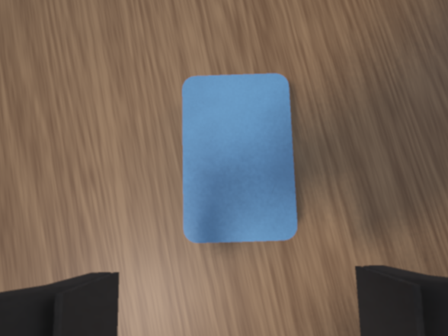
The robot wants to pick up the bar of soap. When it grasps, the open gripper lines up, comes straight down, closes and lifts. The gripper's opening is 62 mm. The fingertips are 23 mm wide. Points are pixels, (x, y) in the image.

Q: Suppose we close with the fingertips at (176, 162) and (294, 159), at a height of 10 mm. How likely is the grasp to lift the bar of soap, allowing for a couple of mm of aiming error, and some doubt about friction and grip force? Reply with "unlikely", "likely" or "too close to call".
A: likely
